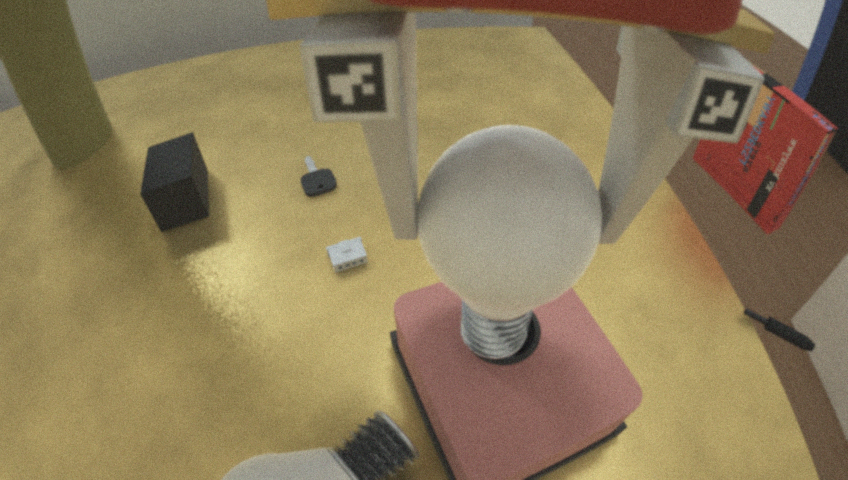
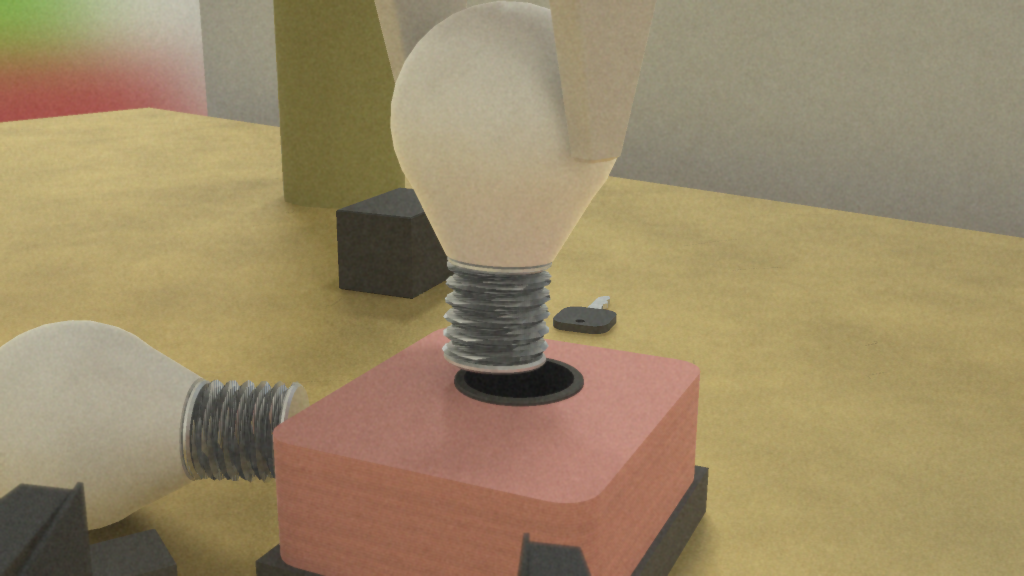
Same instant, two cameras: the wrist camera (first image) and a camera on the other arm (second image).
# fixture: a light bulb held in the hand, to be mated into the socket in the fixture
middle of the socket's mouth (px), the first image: (502, 328)
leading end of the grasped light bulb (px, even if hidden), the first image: (493, 332)
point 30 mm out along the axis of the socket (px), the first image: (512, 284)
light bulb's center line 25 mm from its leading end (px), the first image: (499, 291)
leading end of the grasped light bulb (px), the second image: (494, 359)
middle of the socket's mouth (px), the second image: (519, 376)
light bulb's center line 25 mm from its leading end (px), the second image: (499, 259)
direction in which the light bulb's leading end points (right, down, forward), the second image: [-0.05, 0.97, 0.22]
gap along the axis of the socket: 4.3 mm
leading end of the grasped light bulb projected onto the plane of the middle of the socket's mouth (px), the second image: (494, 376)
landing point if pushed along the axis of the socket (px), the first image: (492, 337)
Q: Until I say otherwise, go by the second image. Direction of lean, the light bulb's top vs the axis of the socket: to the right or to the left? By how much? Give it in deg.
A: right, 3 degrees
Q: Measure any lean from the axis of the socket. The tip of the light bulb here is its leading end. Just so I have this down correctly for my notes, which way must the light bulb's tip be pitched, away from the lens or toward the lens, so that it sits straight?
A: Away
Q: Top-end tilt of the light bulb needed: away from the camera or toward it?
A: The top end needs tilting 4° toward the camera.
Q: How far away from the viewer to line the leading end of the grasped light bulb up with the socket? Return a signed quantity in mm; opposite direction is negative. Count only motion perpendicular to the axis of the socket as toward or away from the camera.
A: -0.3
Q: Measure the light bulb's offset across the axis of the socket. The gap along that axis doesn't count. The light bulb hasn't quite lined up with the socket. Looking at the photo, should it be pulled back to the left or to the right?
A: It should be pulled back to the right.
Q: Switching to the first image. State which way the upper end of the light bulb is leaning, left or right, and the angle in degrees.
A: Left, 2 degrees
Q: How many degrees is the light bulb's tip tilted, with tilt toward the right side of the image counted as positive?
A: 2°
